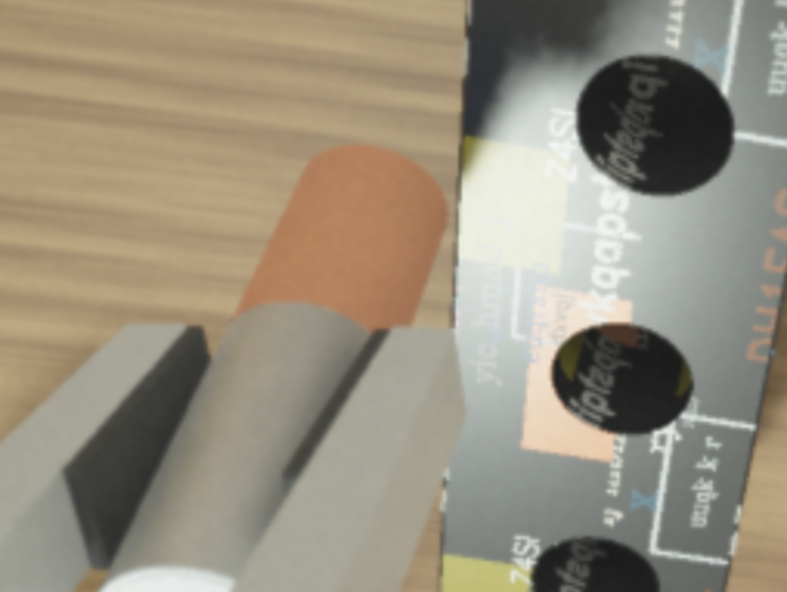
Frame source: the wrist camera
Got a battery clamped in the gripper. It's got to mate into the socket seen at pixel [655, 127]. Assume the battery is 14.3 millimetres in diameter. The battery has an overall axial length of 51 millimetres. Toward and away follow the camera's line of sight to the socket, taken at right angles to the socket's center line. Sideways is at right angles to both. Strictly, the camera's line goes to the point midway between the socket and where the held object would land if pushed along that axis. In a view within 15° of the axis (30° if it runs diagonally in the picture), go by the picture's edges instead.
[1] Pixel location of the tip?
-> [375, 200]
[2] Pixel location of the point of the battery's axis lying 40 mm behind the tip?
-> [242, 522]
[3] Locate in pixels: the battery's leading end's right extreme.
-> [446, 226]
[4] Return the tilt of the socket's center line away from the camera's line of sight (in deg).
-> 29°
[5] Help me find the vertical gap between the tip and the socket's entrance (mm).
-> 5.5 mm
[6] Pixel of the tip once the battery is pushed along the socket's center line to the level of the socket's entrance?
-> [391, 173]
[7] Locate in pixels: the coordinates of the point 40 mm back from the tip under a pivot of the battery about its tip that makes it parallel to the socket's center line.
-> [219, 468]
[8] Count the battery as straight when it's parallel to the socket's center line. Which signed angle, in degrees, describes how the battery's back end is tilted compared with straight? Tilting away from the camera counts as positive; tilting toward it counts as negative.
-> +7°
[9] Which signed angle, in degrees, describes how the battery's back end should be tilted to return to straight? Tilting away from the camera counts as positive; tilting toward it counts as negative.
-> -7°
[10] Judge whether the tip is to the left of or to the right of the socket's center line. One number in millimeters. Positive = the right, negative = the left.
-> -21.6
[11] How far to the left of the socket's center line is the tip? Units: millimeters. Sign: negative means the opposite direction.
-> +21.6
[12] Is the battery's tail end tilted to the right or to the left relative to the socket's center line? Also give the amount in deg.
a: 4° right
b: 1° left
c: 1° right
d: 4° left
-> a
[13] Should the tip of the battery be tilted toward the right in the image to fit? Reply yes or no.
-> yes
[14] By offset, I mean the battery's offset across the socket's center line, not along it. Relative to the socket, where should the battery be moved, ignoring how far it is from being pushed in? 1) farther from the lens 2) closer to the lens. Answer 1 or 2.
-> 2
